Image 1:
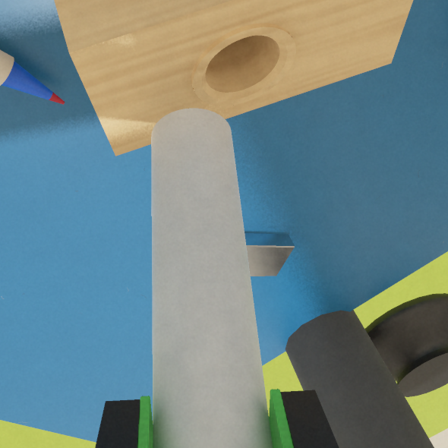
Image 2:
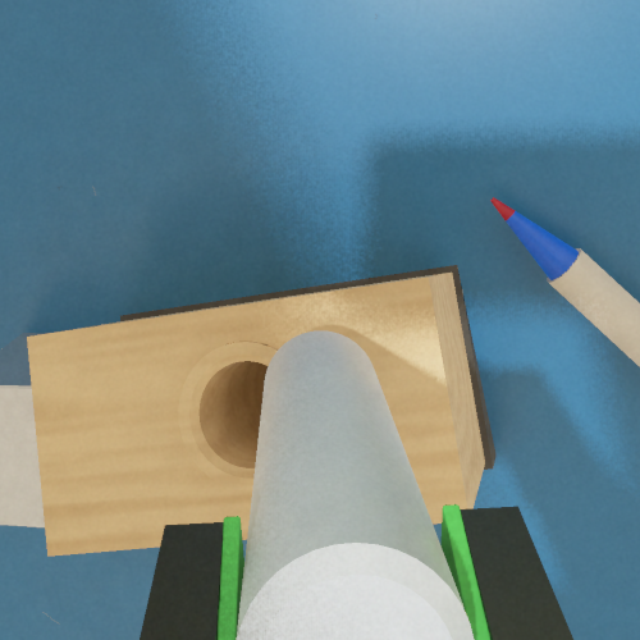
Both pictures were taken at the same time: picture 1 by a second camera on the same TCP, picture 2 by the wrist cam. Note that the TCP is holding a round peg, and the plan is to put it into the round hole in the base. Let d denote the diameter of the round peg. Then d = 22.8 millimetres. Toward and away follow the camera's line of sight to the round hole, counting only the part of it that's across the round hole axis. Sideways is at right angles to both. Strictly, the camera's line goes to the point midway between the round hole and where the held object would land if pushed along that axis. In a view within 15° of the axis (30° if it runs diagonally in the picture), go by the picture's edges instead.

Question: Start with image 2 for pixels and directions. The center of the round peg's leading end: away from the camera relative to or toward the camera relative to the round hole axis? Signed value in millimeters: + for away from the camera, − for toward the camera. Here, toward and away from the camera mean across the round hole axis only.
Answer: -21.2

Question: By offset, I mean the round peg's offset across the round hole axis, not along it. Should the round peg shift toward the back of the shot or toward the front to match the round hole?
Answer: Toward the back

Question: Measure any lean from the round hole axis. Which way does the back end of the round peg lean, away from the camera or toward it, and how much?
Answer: Toward the camera, 10 degrees.
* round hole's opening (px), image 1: [244, 69]
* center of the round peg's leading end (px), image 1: [191, 131]
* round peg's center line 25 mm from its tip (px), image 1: [195, 203]
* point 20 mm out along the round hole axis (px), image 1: [271, 123]
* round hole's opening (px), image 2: [245, 415]
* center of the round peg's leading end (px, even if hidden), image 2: [320, 384]
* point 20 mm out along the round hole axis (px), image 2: [213, 433]
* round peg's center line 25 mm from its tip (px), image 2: [325, 422]
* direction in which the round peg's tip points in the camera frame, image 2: [-0.01, 0.01, 1.00]
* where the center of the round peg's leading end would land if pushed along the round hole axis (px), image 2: [331, 377]
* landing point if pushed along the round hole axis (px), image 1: [179, 103]
